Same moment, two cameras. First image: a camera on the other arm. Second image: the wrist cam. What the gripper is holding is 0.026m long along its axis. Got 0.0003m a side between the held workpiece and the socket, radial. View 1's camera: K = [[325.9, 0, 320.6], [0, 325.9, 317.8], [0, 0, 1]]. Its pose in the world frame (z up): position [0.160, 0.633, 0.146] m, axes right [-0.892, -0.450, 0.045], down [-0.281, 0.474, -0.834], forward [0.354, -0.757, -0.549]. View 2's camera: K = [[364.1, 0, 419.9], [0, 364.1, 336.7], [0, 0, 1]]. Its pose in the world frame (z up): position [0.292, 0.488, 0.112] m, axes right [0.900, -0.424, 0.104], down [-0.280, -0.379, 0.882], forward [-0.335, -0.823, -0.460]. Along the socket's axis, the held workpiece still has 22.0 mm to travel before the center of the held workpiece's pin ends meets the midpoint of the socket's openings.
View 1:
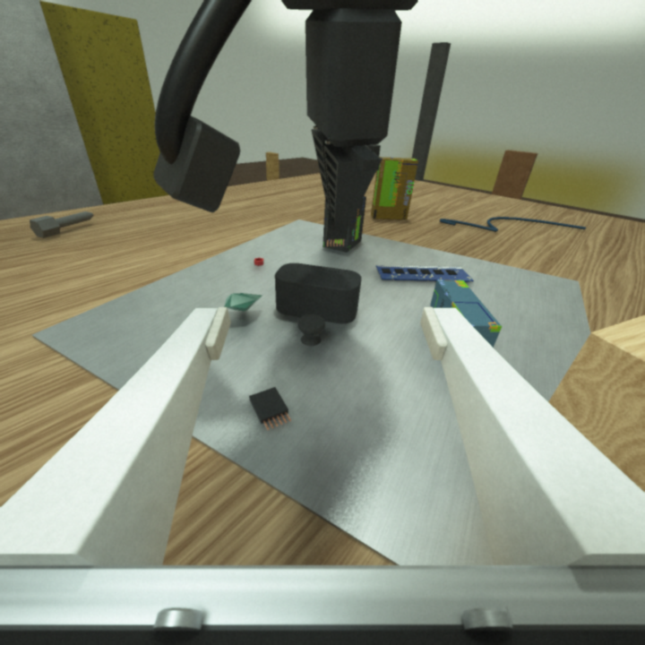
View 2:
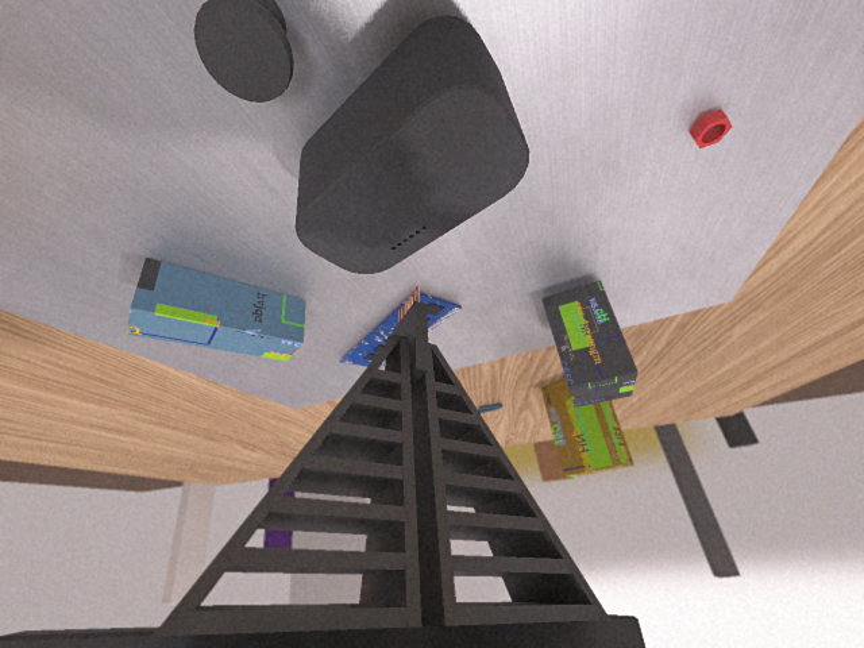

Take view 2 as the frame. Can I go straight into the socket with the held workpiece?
Not yet. Swing the held workpiece's tail end 5 degrees to the right and 2 degrees away from the viewer, pivoting on its tip. Roll it 26 degrees clockwise, as seen from its tail end. Shift the held workpiece 2 mm to the right and 1 mm toward the viewer. Then guide it straight in.
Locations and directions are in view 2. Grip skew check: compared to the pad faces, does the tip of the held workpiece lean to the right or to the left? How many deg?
3 degrees left
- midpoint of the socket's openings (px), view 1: (331, 270)
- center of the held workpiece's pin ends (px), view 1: (335, 245)
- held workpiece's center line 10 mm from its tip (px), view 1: (336, 234)
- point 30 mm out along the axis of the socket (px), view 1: (333, 235)
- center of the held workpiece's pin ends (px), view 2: (408, 299)
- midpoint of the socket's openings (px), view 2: (408, 238)
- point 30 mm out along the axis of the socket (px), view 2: (418, 320)
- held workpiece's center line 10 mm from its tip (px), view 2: (408, 328)
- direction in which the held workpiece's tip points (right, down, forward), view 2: [-0.02, -0.87, 0.50]
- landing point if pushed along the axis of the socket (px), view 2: (402, 241)
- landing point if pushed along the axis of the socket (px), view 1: (333, 271)
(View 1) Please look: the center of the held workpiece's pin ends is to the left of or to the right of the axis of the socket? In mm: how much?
2 mm right
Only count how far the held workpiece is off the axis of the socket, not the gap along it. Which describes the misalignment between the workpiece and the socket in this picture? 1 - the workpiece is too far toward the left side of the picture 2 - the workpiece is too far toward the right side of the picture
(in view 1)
2
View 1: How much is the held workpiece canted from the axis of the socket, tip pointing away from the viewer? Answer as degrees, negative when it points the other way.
5
